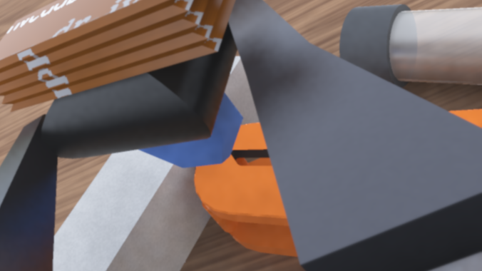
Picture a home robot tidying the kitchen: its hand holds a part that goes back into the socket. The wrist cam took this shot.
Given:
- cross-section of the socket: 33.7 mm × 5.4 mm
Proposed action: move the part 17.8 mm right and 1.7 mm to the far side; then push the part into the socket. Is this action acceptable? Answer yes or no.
No. Tilt the part's top 6° to the near side, pivoting on its tip. Twist it 3° clockwise, as seen from its top. Then make that move, and guide it straight in.
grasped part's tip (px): [202, 162]
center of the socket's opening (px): [285, 157]
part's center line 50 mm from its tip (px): [73, 11]
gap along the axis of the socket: 17.2 mm
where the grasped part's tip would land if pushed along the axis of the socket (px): [232, 199]
